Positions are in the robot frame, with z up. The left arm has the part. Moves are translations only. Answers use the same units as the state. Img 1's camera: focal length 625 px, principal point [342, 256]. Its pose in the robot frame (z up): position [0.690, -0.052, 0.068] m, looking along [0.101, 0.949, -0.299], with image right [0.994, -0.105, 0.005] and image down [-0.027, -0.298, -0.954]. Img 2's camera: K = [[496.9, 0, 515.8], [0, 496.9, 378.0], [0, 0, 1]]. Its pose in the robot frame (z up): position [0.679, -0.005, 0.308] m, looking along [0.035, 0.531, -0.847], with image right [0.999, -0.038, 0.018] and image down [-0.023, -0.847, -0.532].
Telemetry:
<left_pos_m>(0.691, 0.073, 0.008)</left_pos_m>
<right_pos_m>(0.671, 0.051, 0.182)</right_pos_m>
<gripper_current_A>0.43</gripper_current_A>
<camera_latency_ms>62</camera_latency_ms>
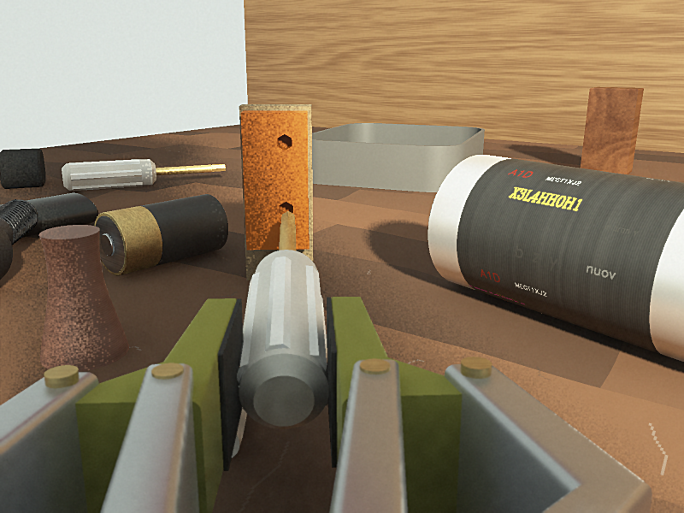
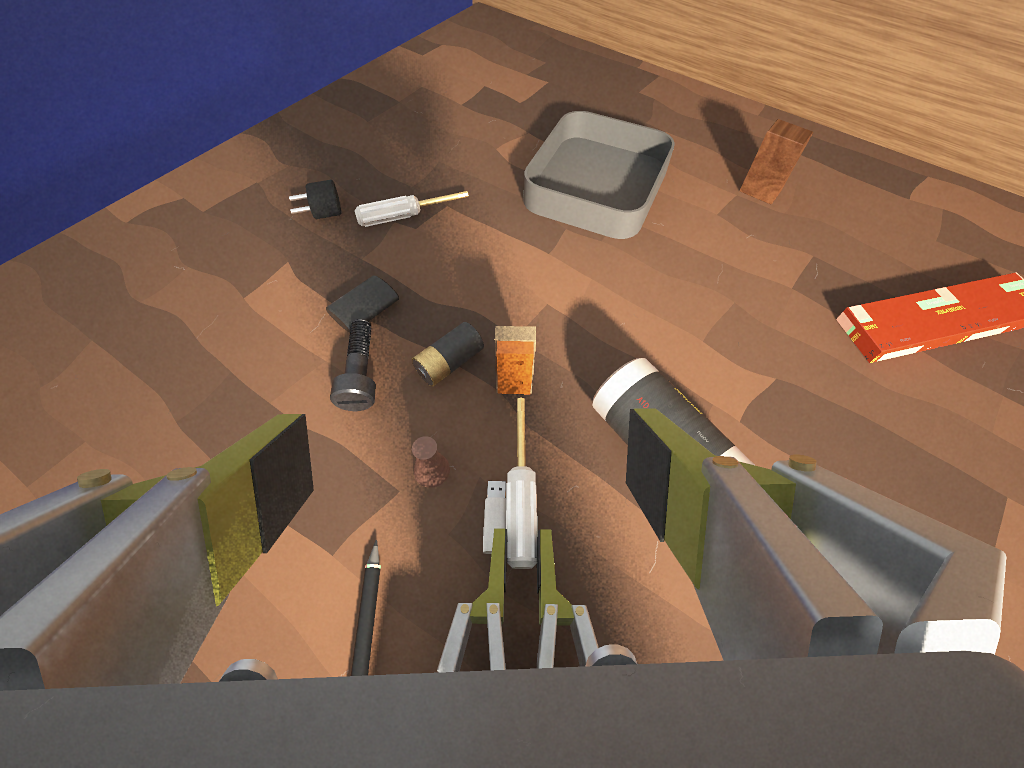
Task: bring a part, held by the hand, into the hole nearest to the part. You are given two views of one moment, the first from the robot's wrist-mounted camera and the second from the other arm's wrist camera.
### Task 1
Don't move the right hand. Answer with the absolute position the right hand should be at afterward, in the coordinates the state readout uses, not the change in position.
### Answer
(0.671, 0.051, 0.182)
